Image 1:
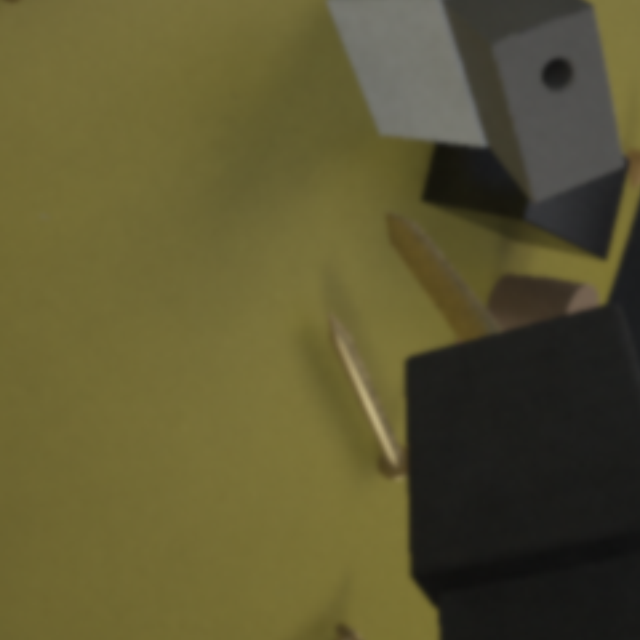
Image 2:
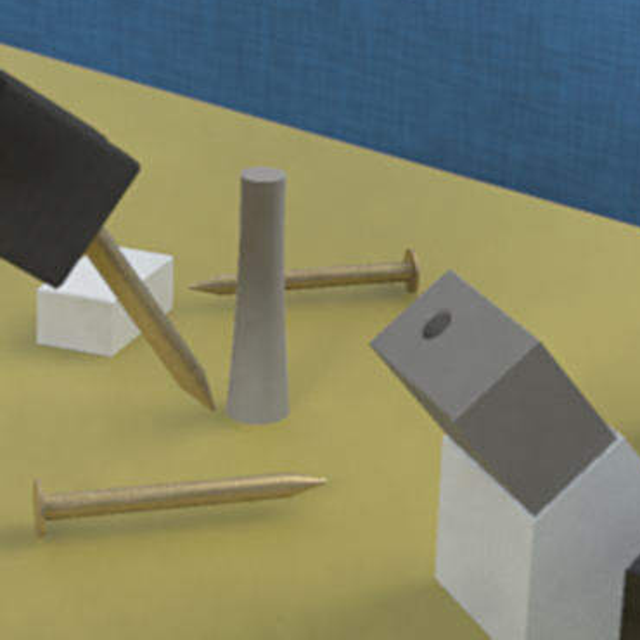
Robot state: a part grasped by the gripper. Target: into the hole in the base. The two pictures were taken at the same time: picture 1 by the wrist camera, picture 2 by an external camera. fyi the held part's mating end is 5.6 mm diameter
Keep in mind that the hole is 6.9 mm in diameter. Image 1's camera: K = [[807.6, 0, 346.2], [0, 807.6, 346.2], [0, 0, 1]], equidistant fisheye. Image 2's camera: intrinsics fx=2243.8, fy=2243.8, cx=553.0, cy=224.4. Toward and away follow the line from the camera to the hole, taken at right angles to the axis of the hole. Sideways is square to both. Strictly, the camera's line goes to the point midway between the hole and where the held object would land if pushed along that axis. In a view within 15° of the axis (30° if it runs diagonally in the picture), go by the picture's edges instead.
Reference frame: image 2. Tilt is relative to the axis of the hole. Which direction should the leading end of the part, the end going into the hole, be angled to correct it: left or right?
right
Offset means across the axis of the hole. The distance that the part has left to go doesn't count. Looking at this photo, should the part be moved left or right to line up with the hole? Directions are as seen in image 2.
It should be moved right.
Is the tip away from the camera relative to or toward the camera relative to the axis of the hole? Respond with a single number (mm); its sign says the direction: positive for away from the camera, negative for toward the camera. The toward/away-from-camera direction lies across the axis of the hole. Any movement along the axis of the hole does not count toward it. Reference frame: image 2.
-2.5
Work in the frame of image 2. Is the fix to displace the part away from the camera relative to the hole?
Yes
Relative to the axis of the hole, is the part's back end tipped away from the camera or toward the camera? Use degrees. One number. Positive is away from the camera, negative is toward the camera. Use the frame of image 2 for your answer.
0
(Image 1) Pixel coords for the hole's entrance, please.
[558, 74]
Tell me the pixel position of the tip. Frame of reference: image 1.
[387, 212]
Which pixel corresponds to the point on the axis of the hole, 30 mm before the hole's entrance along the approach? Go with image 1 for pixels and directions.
[633, 142]
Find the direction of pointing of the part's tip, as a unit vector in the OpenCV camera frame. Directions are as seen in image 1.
[-0.31, -0.58, 0.75]
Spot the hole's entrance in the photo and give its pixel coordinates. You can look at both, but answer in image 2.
[434, 324]
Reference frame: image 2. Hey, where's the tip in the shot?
[214, 409]
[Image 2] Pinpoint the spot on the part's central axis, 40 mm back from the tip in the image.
[103, 252]
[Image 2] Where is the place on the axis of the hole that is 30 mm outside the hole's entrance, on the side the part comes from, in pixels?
[349, 221]
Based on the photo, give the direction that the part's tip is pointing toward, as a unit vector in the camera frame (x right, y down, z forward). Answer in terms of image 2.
[0.41, 0.74, 0.53]
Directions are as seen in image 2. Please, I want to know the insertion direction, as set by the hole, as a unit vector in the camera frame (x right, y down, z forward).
[0.50, 0.67, 0.55]
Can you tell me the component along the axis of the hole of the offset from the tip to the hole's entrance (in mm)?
20.2 mm
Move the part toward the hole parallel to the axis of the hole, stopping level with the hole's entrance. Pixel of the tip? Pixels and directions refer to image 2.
[275, 474]
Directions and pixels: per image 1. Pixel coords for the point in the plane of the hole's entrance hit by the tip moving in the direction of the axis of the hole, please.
[360, 159]
